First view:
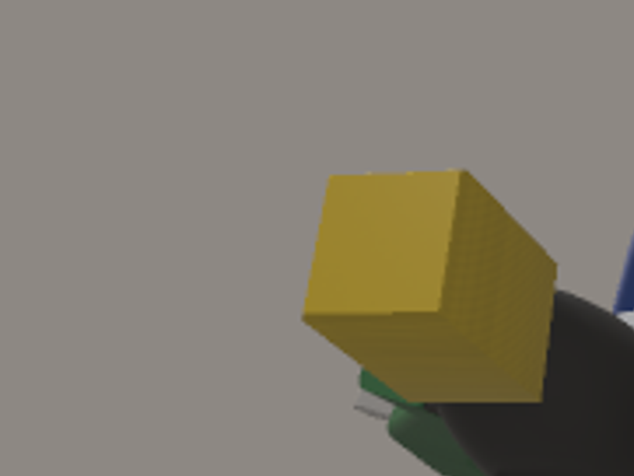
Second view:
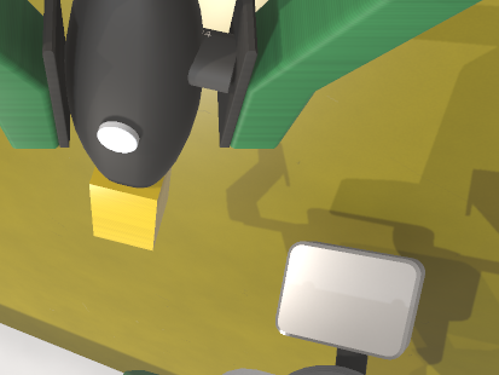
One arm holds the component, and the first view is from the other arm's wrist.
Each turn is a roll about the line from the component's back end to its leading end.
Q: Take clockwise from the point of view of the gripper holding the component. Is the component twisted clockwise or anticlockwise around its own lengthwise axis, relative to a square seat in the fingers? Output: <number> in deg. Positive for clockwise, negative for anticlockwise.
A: 15.6
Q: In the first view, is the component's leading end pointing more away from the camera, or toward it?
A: Toward
